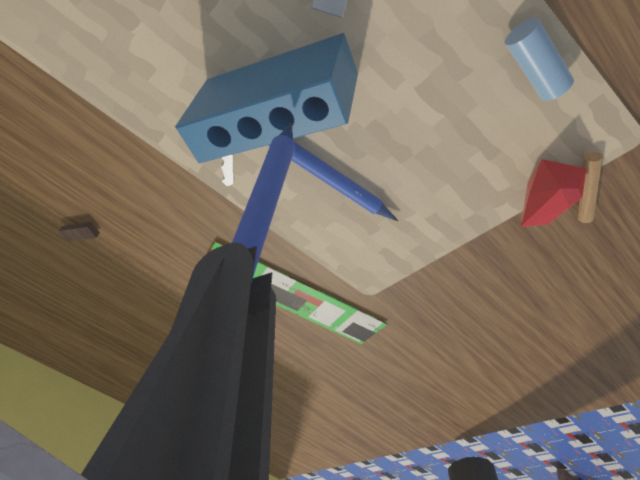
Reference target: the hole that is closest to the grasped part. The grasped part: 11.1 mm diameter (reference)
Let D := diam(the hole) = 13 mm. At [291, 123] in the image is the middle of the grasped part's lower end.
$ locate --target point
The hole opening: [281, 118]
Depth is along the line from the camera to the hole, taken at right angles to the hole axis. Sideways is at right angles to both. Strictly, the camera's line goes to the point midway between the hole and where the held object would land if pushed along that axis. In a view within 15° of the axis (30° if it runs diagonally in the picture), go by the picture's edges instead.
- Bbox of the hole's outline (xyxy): [268, 106, 294, 130]
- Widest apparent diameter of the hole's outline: 27 px
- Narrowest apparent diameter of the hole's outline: 22 px
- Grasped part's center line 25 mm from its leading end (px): [280, 153]
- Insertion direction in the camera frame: [0.14, -0.71, 0.69]
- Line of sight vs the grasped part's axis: 33 degrees
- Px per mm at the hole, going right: 2.1
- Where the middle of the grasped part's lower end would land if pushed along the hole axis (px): [293, 117]
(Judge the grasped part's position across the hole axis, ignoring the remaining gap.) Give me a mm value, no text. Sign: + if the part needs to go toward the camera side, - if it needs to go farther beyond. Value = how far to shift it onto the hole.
-3.5
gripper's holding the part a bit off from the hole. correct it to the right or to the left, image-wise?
to the left
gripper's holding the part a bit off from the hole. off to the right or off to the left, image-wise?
to the right
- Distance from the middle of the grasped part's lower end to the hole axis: 6.2 mm
